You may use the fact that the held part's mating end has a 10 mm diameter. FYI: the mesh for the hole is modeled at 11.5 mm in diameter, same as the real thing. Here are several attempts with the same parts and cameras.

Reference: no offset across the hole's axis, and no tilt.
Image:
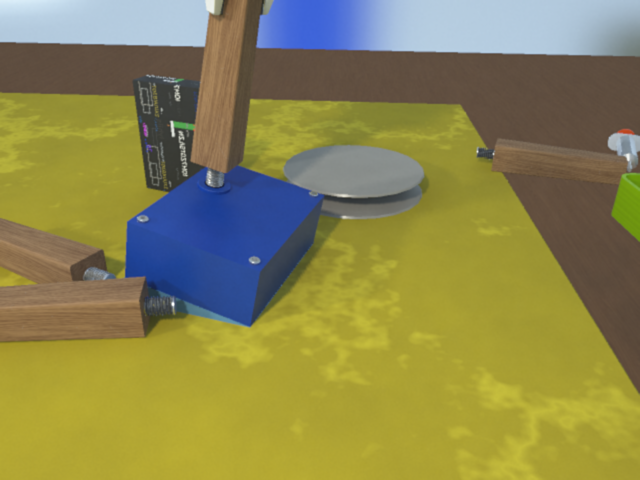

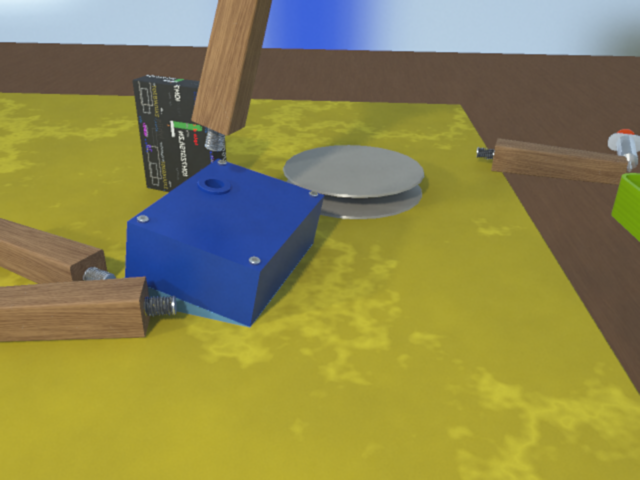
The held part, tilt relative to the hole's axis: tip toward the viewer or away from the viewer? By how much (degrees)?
toward, 1°
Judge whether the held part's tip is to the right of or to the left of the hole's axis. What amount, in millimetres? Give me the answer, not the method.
left, 3 mm
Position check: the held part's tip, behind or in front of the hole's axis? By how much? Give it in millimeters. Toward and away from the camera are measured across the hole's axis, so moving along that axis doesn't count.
0 mm

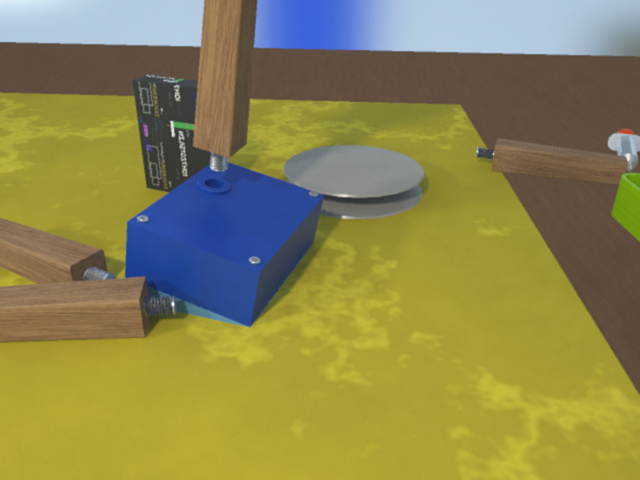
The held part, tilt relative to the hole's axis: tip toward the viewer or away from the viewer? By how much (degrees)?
away, 2°
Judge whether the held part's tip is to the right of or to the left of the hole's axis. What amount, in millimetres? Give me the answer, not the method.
right, 1 mm
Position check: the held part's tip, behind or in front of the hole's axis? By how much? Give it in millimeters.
in front, 1 mm

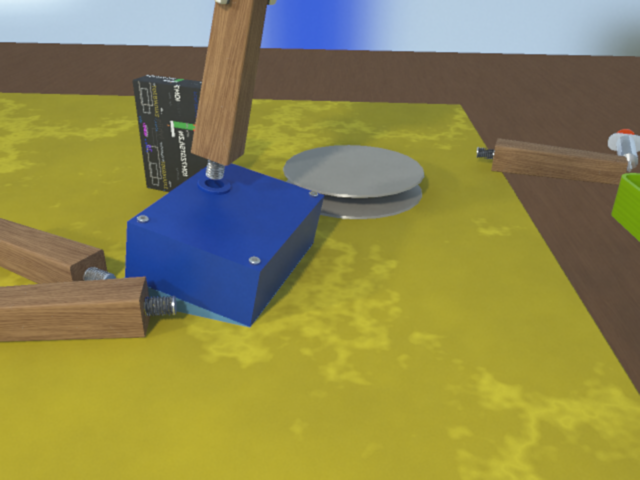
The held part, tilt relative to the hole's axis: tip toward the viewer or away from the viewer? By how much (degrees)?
0°
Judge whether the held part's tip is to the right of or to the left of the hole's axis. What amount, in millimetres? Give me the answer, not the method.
left, 1 mm
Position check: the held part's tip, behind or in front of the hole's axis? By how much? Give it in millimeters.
in front, 3 mm

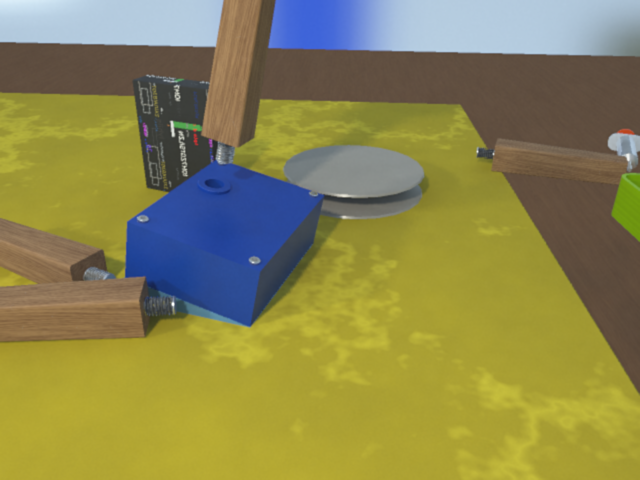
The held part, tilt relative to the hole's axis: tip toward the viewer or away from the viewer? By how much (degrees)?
toward, 2°
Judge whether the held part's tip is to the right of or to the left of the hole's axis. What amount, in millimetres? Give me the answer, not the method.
right, 4 mm
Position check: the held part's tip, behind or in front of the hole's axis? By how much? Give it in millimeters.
in front, 1 mm
